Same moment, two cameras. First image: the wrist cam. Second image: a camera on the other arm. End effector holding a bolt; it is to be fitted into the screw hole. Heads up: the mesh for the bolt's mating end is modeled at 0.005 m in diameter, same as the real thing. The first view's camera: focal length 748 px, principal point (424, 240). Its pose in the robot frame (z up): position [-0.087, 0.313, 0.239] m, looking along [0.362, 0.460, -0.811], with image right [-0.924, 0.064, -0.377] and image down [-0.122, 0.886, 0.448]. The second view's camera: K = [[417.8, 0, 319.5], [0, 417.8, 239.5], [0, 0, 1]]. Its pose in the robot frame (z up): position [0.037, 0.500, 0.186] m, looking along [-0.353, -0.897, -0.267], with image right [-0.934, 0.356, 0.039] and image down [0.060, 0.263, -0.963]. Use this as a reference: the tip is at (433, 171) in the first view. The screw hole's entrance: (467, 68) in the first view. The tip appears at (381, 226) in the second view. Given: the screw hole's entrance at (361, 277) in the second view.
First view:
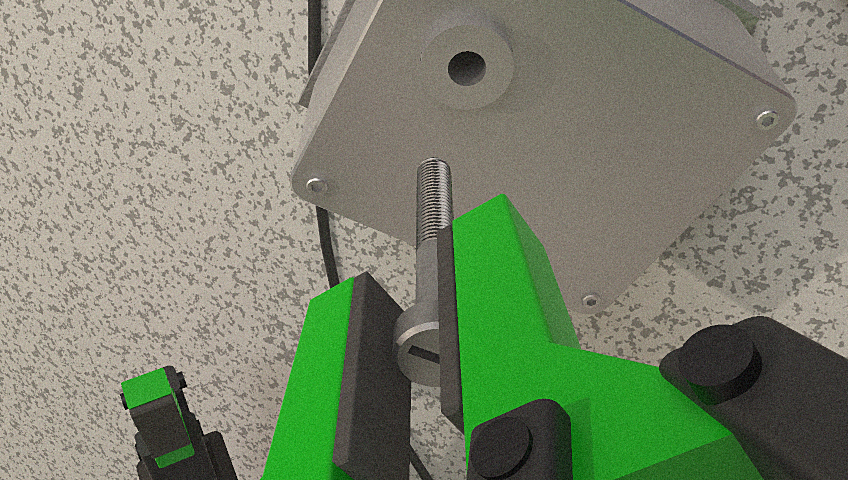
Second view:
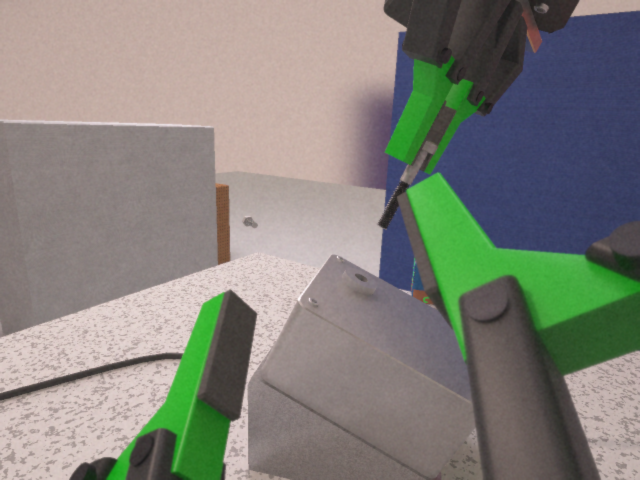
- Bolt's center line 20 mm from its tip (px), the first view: (435, 254)
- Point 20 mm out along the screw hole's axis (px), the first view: (470, 133)
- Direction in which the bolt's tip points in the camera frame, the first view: [0.00, -0.59, 0.81]
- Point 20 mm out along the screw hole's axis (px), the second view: (383, 239)
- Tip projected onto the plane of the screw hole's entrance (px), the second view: (352, 277)
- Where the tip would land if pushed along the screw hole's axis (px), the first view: (435, 83)
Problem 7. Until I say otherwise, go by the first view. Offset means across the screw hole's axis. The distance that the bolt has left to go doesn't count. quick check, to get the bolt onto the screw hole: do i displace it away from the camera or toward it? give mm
toward the camera, 2.6 mm
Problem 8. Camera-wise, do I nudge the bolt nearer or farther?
nearer
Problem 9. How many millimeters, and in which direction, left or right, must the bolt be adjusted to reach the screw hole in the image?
5.4 mm, right
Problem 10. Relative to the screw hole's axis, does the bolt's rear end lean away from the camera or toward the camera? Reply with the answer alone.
Toward
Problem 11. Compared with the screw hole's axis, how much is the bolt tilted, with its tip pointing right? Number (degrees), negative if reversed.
-1
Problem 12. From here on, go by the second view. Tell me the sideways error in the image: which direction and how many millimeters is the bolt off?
Left, 3.2 mm
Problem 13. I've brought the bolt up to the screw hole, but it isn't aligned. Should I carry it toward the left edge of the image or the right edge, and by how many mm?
The right edge, 3.2 mm
